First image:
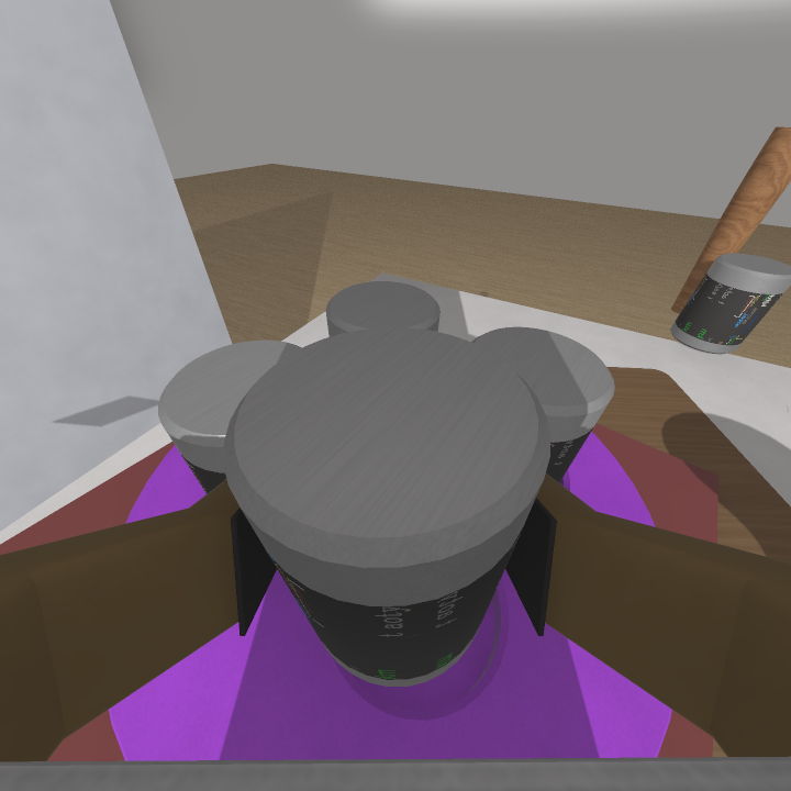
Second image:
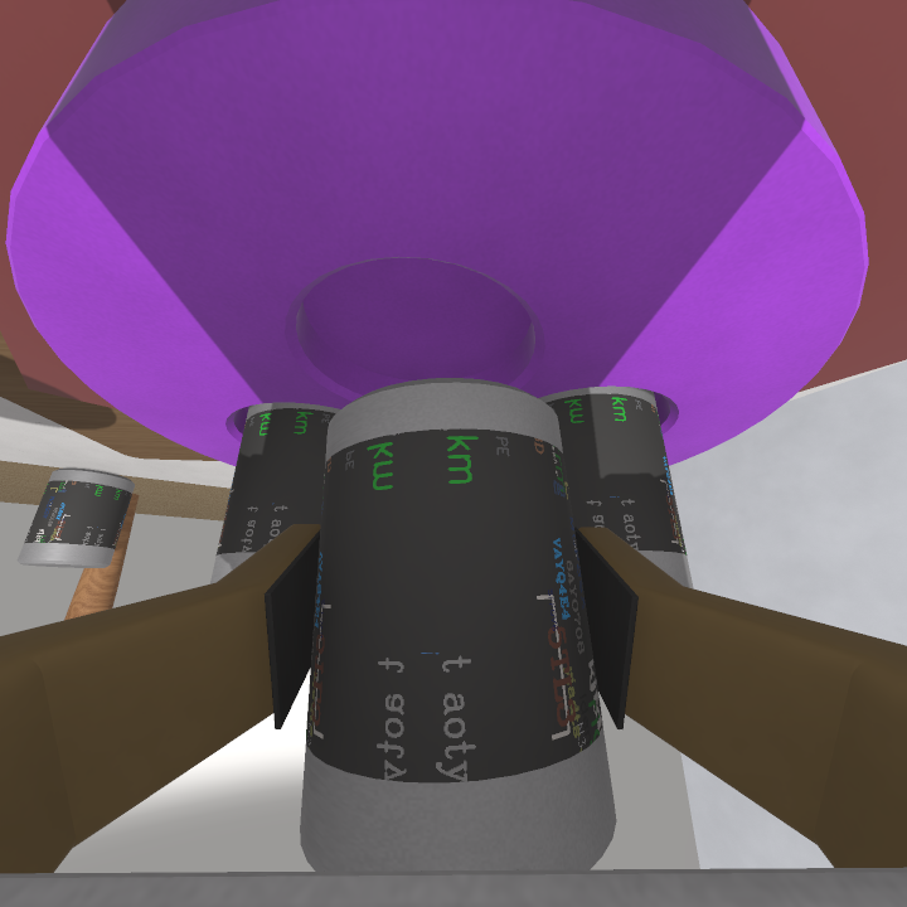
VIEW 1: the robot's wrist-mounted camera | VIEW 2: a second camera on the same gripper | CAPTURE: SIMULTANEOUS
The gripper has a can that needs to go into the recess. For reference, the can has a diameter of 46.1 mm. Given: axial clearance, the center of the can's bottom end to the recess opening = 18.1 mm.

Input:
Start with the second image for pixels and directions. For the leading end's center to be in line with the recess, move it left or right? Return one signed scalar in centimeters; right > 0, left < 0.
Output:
-0.61
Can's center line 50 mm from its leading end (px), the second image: [454, 707]
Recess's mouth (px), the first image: [415, 592]
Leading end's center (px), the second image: [444, 429]
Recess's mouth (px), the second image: [418, 360]
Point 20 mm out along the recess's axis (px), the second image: [414, 440]
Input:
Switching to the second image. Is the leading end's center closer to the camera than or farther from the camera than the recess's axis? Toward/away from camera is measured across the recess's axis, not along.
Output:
Closer
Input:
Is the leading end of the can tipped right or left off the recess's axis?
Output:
Left
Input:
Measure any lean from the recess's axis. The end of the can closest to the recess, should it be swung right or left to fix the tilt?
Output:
It should be swung right.
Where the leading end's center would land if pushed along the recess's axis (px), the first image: [395, 598]
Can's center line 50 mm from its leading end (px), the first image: [389, 457]
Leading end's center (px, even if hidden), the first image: [396, 576]
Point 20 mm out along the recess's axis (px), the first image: [420, 567]
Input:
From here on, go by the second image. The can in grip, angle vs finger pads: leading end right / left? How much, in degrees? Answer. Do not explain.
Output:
Left, 3.0°
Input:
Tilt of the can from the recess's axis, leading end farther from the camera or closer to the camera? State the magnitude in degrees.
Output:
Closer, 1.3°
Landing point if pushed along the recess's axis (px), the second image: [445, 356]
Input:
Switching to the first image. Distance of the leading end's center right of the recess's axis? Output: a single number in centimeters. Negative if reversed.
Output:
-0.58
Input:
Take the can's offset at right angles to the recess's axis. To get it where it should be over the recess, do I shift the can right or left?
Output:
right
